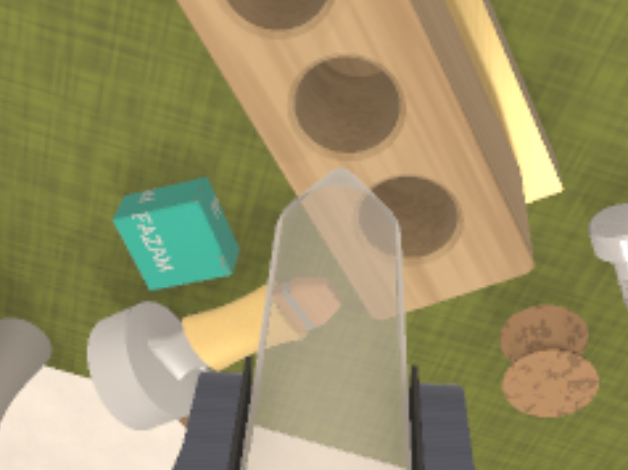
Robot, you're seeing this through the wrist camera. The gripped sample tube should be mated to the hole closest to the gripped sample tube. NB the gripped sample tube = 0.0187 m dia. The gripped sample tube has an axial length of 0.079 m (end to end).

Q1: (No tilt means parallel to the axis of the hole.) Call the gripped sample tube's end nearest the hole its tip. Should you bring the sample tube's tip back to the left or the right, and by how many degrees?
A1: The right, 3°

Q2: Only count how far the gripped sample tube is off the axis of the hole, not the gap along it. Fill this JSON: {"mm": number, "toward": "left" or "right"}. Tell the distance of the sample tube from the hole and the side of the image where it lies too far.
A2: {"mm": 1.1, "toward": "right"}

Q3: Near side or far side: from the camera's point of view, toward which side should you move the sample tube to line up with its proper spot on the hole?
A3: Far side

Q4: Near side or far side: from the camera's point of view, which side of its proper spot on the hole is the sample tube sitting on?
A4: Near side
